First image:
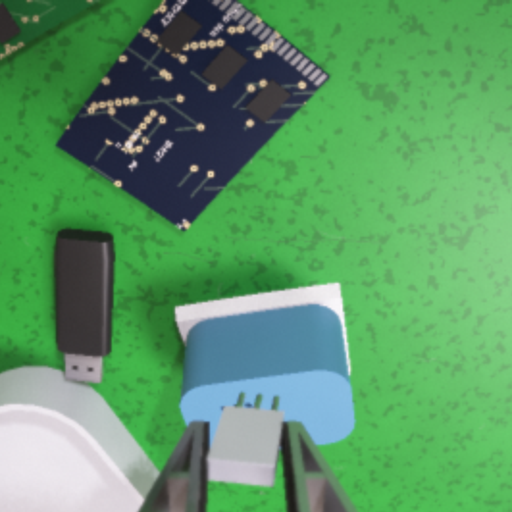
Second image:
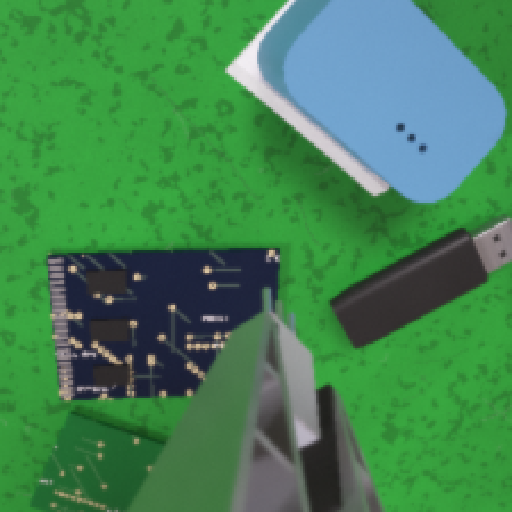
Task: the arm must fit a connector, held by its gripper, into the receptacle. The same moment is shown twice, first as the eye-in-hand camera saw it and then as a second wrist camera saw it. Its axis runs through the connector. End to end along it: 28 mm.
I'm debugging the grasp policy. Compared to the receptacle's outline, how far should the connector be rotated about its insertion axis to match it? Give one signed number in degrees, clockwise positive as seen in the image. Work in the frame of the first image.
-12°

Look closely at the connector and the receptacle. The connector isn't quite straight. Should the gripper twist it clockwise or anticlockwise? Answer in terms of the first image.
anticlockwise

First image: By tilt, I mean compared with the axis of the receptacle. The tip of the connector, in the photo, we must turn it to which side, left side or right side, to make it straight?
left

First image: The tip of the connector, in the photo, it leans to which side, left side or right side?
right

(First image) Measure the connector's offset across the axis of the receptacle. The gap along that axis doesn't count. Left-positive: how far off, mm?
-5.6 mm

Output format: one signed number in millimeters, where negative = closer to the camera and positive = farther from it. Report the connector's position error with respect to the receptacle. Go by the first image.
-41.3

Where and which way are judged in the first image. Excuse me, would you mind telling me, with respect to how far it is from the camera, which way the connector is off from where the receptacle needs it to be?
Too near the camera

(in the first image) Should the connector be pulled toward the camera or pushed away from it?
pushed

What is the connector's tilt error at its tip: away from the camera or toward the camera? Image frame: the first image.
The tip is off by 18° away from the camera.

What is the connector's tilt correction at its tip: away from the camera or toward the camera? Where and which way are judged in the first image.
The tip needs 18° toward the camera.

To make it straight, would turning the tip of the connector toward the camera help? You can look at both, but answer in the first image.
Yes
